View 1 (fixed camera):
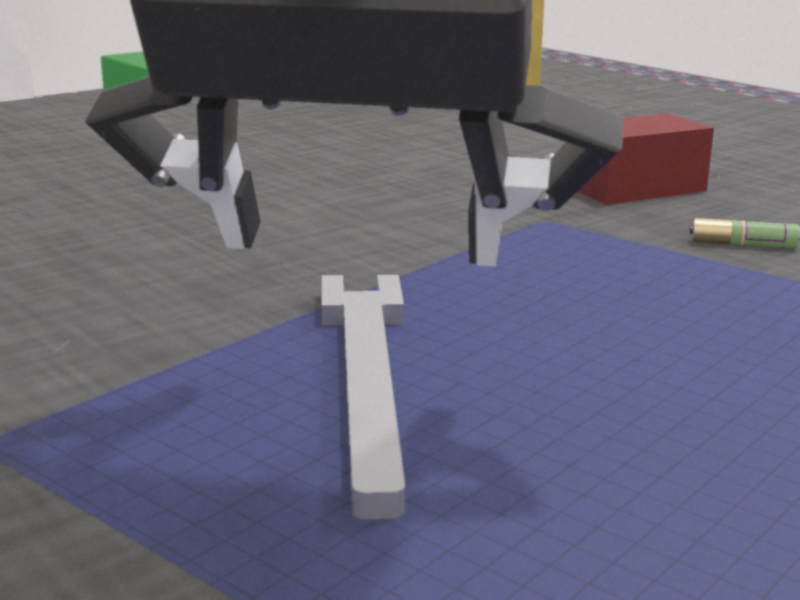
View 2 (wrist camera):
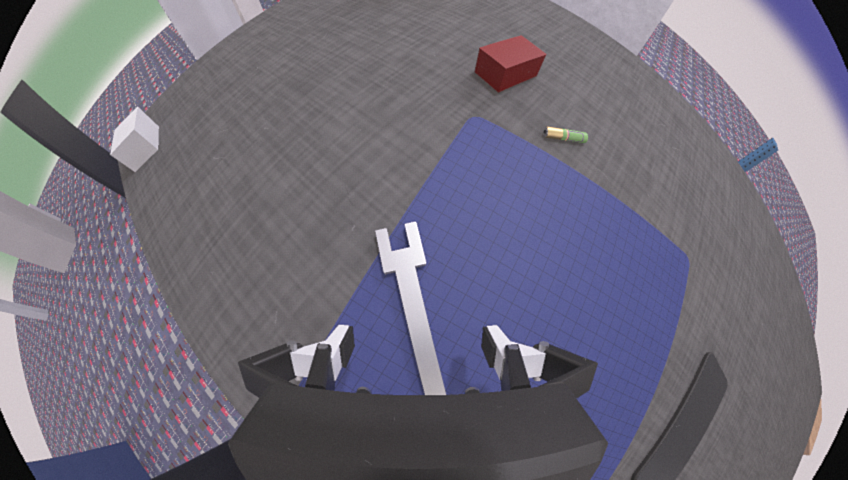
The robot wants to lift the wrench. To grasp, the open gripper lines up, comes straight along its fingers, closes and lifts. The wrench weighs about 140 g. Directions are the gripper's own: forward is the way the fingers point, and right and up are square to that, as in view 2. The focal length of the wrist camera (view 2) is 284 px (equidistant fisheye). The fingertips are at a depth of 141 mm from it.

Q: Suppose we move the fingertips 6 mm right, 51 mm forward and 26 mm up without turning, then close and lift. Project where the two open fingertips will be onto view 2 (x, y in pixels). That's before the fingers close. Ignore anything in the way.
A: (376, 265) and (476, 265)

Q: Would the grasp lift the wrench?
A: No.

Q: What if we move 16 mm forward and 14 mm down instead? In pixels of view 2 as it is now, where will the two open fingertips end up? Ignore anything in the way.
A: (361, 344) and (474, 344)
